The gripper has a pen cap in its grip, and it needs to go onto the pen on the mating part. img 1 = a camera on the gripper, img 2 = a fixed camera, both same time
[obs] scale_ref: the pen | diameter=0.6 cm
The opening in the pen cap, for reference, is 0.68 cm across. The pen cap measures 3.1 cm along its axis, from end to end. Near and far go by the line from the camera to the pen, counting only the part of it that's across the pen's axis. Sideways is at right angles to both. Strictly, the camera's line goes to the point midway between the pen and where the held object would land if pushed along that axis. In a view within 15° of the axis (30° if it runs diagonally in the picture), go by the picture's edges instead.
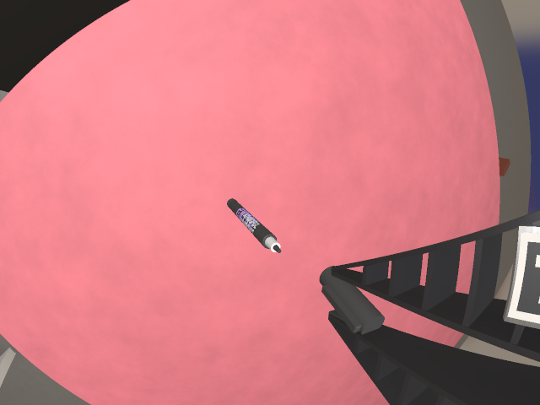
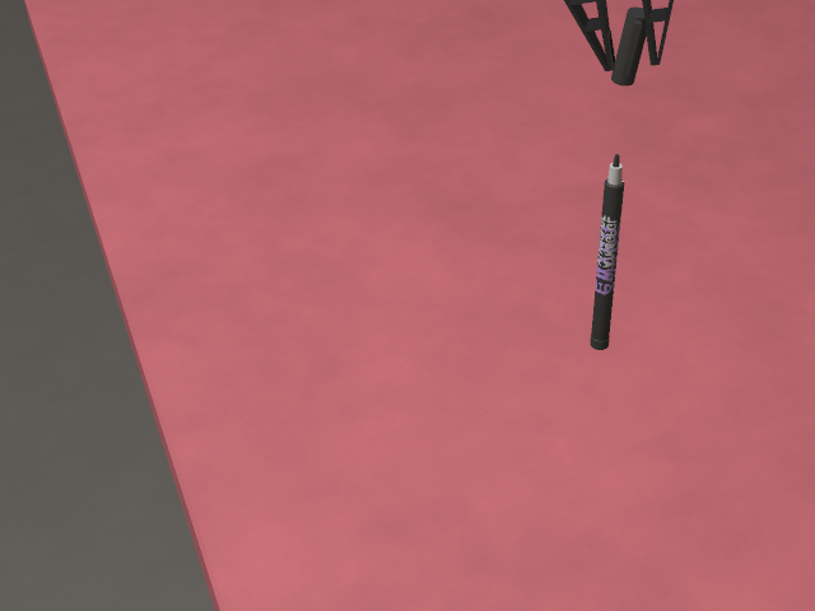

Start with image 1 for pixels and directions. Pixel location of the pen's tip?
(279, 251)

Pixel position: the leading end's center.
(329, 275)

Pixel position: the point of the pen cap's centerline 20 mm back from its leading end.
(355, 305)

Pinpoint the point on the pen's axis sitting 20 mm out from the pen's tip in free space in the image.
(297, 269)

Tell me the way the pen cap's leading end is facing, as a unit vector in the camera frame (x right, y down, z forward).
[-0.32, -0.36, 0.88]

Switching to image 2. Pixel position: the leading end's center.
(622, 80)

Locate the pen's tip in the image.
(617, 155)

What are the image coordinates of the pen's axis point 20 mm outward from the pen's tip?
(620, 113)

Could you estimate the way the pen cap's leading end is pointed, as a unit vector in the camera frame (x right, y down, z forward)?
[-0.10, 0.75, 0.65]

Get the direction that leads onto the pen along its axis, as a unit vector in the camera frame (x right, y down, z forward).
[0.03, 0.80, 0.60]

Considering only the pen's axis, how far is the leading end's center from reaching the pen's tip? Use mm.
30.8 mm

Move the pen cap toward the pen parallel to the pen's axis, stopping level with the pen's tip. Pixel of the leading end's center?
(616, 144)

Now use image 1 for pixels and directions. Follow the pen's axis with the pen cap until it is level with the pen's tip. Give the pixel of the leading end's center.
(296, 247)

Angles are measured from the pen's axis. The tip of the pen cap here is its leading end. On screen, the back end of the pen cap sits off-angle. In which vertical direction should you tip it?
Up

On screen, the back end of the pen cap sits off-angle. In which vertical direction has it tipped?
Down

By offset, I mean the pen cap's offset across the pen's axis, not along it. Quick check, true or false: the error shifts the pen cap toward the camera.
False

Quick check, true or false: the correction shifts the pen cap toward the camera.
True

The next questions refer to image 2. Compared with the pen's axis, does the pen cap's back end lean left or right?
Right

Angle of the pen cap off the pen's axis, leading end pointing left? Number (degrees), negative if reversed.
8

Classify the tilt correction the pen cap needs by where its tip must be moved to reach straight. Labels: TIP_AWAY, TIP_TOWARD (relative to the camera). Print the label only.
TIP_TOWARD

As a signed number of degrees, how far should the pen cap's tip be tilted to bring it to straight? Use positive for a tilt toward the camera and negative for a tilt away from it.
+2°
